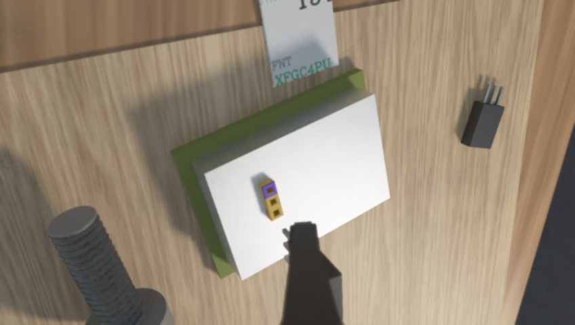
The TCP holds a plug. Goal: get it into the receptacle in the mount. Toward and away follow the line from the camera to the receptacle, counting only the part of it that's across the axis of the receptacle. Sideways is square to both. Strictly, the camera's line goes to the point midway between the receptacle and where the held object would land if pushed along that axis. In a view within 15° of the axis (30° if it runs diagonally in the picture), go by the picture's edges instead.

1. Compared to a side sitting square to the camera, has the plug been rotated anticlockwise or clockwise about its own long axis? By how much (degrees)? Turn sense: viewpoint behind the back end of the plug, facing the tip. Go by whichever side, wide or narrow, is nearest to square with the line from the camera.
Clockwise, 28 degrees
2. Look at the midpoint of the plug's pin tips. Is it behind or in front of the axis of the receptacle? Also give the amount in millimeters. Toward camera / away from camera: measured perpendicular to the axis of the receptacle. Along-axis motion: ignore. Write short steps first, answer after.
Tip at [284, 243], receptacle at [273, 201]
Gap along the axis ≈ 25.1 mm
Pushed straight in, it lands at [250, 210]
Its miss has a component of 11.0 px toward the viewer
Scale that way ≈ 2.19 px/mm
Offset = 11.0 / 2.19 = 5.0 mm
Final answer: In front, 5.0 mm
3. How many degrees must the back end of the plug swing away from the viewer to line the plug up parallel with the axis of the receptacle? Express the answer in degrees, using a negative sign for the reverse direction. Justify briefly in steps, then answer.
Tip at [284, 243]
10 mm back along its center line: [298, 259]
If it were straight, that would be at [300, 258]
The difference has a component of 0.8 px toward the viewer
At about 2.37 px/mm, that's 0.8 / 2.37 = 0.3 mm
Its back end leans asin(0.3 / 10) = 2° that way, so its tip points away from the viewer
Final answer: 2
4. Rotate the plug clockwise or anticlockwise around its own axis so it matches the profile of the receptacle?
Anticlockwise
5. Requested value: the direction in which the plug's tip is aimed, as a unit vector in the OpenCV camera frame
[-0.42, -0.38, 0.83]
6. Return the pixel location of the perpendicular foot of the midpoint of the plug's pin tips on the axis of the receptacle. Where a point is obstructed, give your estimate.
[309, 233]
